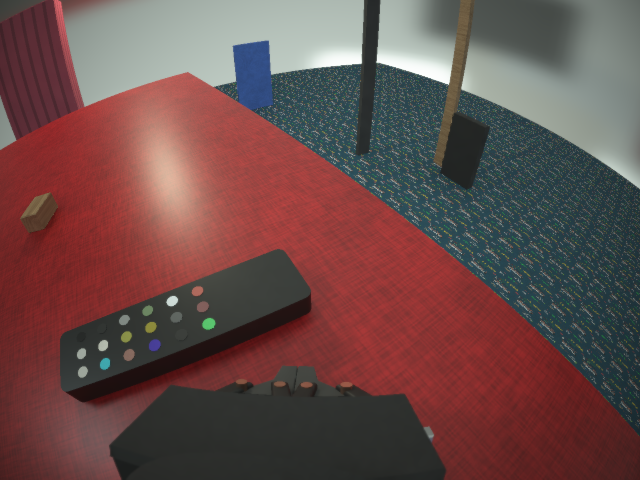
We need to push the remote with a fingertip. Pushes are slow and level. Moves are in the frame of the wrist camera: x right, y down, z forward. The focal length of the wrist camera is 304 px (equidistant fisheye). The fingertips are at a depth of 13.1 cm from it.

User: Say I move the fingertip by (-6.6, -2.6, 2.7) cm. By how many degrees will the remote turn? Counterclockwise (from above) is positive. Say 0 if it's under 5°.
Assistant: 20
